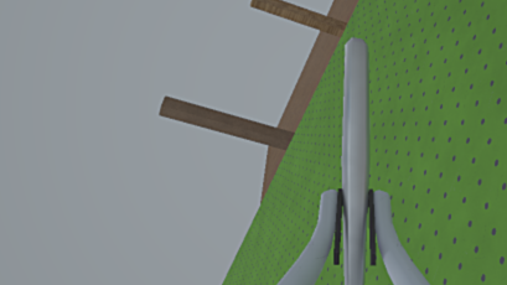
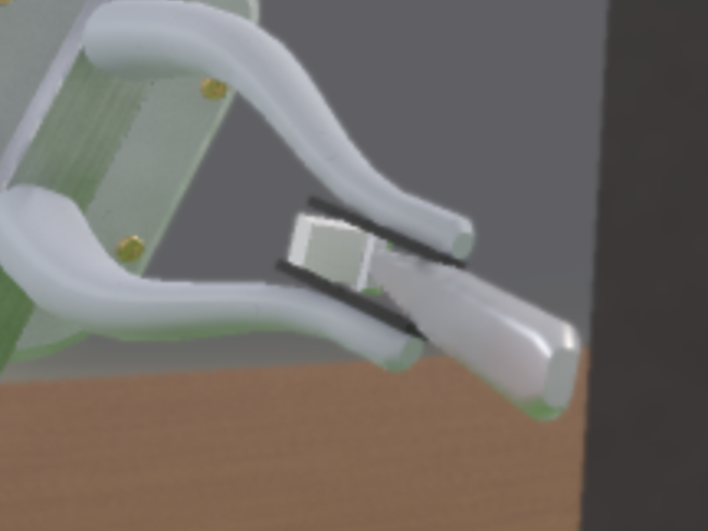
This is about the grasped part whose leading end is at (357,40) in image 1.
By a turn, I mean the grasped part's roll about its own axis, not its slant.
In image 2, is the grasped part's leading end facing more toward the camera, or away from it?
toward
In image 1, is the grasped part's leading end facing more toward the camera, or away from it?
away
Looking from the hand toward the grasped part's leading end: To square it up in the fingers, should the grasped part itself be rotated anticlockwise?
yes
